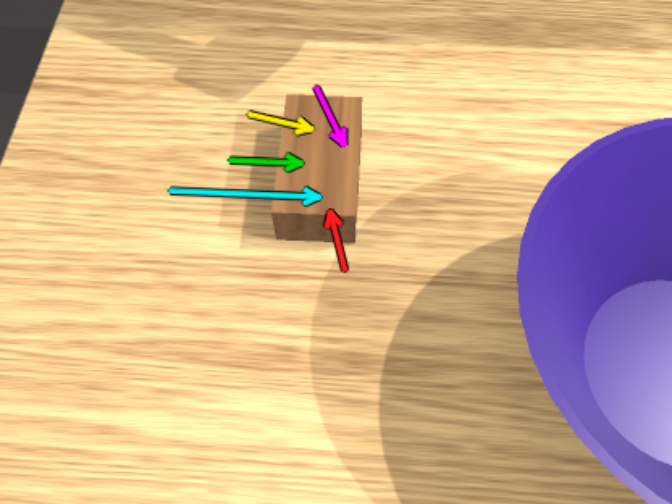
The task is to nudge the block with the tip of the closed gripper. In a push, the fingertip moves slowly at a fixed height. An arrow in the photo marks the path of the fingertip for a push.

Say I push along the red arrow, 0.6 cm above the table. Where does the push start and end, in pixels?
From (344, 269) to (330, 212)

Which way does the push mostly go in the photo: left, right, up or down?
up

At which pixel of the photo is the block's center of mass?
(320, 167)

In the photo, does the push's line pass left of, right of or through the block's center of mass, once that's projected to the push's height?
Through it

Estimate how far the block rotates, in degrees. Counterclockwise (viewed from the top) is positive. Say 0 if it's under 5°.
0
